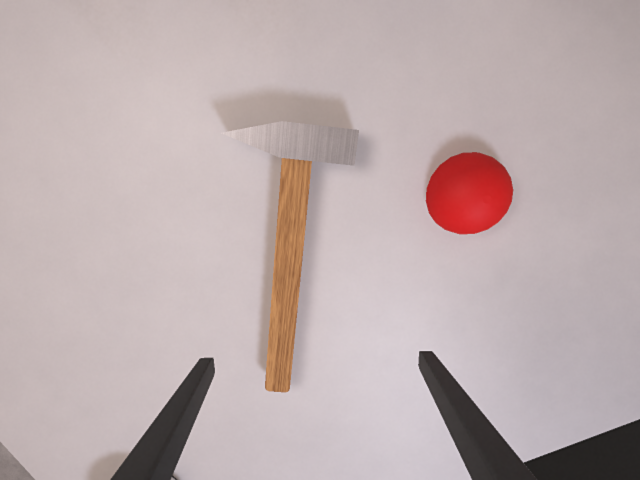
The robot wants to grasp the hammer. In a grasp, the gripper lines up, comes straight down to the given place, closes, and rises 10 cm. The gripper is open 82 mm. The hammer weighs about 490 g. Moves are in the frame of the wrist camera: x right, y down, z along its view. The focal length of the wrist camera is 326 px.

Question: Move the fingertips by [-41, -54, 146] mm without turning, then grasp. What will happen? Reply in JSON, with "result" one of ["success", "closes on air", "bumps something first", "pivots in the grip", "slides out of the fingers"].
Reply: {"result": "slides out of the fingers"}

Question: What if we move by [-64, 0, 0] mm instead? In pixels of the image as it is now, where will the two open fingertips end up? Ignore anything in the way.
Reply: [53, 364] and [259, 358]

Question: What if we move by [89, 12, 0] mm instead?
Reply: [437, 396] and [639, 389]

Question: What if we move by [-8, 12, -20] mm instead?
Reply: [171, 423] and [413, 414]

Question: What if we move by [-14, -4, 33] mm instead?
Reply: [207, 330] and [370, 325]
